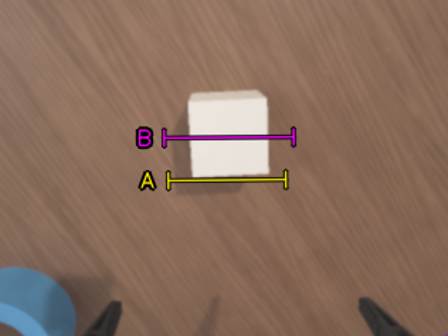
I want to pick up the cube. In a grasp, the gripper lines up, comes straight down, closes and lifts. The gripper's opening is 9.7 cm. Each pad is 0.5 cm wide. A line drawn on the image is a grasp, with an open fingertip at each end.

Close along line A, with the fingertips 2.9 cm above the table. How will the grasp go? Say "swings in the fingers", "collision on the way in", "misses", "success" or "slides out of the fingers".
misses
